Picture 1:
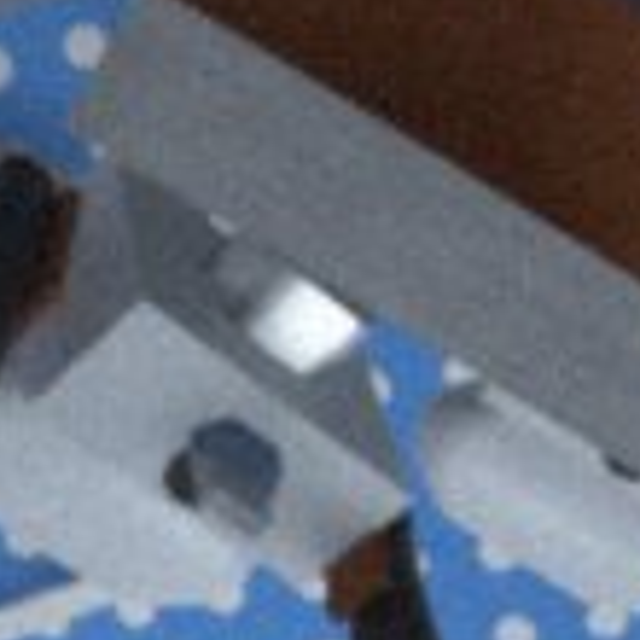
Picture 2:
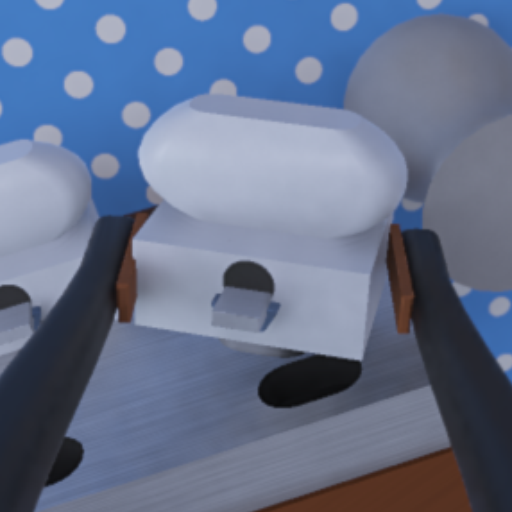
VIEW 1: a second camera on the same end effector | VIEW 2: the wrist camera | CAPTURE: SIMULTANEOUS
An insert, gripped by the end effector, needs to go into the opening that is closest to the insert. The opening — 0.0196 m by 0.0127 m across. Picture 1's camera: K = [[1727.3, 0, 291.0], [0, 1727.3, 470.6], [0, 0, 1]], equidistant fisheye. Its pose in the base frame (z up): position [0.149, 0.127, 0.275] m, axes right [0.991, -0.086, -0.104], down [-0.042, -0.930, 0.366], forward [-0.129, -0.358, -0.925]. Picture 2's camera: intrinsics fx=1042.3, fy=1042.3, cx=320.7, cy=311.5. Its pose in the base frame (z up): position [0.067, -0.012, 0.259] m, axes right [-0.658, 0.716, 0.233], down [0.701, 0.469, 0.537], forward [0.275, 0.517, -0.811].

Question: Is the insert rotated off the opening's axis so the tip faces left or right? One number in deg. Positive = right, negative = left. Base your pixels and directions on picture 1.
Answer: 16

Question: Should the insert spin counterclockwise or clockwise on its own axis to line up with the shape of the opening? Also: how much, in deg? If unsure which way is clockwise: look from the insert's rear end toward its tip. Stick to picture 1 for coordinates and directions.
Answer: Counterclockwise, 25°

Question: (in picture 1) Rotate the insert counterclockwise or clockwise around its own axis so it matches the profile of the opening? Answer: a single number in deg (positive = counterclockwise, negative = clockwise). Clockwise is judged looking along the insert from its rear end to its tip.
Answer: 25

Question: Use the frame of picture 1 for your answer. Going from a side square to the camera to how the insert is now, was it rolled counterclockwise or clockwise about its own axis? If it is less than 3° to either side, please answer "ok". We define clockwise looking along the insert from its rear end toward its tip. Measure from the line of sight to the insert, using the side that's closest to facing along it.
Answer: Clockwise

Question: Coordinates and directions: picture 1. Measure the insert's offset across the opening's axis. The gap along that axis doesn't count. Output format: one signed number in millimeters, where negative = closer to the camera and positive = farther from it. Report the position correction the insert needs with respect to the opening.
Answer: -9.4

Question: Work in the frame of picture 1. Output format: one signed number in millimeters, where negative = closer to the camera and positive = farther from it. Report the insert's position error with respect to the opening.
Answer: 9.4

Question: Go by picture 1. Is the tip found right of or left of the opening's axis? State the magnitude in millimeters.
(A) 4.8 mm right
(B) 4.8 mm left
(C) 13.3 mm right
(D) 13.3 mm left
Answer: A

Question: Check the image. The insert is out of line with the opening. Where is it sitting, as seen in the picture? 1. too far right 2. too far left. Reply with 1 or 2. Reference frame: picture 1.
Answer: 1

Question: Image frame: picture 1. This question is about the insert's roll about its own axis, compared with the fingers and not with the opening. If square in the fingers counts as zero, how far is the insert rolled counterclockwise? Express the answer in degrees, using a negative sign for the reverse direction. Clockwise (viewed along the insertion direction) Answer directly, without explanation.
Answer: -13

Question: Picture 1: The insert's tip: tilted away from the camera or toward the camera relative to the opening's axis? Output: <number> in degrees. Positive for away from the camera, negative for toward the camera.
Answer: -1

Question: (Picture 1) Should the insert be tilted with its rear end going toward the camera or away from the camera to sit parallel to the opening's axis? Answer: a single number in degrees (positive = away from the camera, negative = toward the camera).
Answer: -1

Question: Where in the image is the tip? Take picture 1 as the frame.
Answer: x=320, y=269

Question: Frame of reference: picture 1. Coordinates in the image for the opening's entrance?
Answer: x=291, y=224

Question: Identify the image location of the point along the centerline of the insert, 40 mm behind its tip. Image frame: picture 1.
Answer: x=60, y=501

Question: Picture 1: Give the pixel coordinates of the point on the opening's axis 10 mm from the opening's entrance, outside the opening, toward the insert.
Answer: x=240, y=307

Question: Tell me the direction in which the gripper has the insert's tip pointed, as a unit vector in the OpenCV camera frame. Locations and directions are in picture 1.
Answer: [0.72, -0.60, -0.35]

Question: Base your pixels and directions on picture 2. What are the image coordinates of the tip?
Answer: x=265, y=338

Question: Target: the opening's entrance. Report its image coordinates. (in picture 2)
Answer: x=309, y=378

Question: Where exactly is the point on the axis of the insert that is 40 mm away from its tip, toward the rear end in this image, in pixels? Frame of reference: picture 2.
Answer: x=274, y=134

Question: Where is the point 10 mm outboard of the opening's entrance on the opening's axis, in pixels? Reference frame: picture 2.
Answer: x=297, y=336

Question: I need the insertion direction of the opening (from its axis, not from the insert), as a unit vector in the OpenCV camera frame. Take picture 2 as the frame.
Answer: [0.20, 0.79, 0.58]

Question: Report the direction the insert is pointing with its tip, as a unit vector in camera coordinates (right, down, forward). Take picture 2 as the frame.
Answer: [-0.06, 0.85, 0.52]

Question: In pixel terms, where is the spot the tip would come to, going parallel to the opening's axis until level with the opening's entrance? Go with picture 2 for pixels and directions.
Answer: x=272, y=358

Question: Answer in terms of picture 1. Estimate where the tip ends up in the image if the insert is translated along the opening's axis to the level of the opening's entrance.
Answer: x=345, y=230
